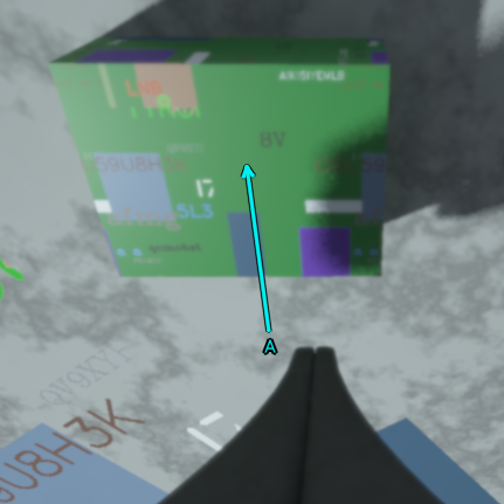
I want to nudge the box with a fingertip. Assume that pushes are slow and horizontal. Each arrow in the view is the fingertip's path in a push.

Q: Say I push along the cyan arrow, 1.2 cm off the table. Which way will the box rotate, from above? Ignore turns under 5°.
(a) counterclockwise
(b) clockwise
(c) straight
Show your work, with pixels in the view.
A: The push goes from (268, 330) to (246, 166).
In the view, it goes mostly up.
The center of mass is at (247, 162).
The push's line passes through the center of mass.
Pushing up, through the center of mass, slides it with almost no turn.
Answer: c
